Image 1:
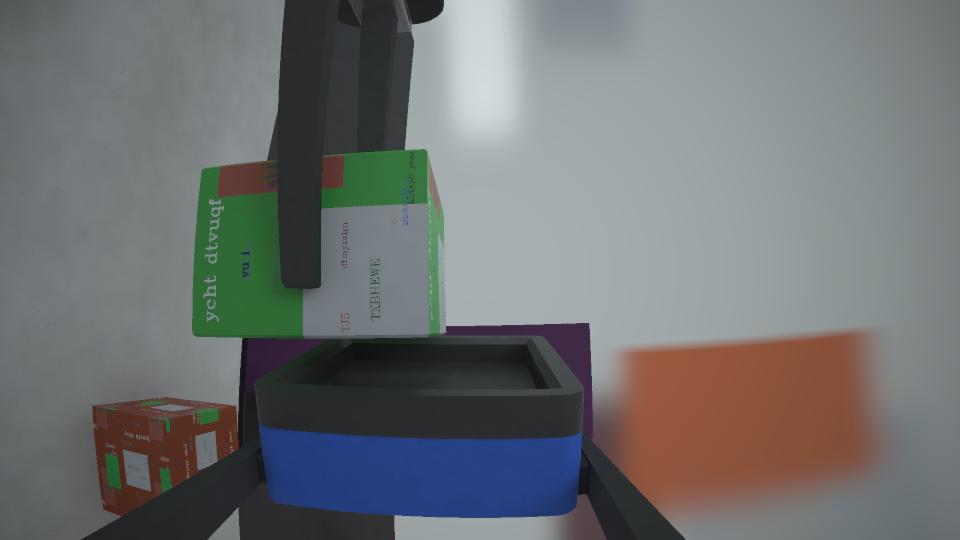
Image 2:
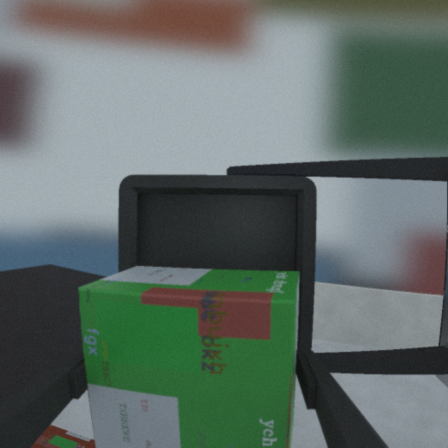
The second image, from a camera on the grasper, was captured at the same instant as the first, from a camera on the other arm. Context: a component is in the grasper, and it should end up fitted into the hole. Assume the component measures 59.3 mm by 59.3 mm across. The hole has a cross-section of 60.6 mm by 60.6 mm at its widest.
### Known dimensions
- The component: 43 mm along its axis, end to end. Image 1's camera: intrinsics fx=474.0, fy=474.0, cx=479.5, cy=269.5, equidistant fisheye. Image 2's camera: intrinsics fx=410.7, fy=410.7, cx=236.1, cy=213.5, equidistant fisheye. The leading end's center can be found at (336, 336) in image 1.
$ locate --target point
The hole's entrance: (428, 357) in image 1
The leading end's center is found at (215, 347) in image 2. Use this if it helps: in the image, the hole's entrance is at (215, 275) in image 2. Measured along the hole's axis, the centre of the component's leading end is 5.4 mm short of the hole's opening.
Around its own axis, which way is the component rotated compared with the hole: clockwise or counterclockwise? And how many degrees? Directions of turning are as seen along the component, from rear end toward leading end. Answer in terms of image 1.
counterclockwise, 1°

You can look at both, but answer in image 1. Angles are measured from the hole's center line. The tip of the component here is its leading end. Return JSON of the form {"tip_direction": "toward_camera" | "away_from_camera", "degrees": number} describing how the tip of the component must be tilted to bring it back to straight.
{"tip_direction": "away_from_camera", "degrees": 9}

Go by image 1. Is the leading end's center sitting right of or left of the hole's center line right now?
left

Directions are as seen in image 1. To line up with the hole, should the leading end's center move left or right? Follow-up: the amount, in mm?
right, 25.8 mm

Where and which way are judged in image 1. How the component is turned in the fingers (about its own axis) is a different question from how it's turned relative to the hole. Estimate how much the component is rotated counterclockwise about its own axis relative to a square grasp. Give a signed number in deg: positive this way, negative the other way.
0
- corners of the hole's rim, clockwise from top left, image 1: (284, 380), (352, 337), (525, 338), (552, 386)
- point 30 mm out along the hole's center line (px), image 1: (427, 250)
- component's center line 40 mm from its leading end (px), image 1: (337, 200)
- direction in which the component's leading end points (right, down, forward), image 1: [0.03, 0.99, -0.12]
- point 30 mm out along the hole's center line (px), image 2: (207, 290)
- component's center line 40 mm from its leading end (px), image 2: (183, 395)
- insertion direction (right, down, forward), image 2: [0.02, 0.00, 1.00]
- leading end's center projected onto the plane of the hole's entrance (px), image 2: (216, 343)
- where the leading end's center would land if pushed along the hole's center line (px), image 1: (337, 355)

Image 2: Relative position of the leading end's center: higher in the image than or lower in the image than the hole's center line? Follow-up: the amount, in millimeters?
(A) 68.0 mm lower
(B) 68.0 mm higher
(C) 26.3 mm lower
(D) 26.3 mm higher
C
